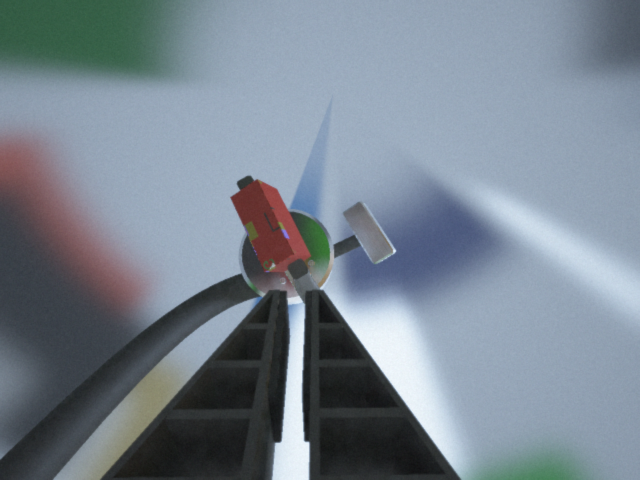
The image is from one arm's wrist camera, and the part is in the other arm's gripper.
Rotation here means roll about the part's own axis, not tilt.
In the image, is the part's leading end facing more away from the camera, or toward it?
toward
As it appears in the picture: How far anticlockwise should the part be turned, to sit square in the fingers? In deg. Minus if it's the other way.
4
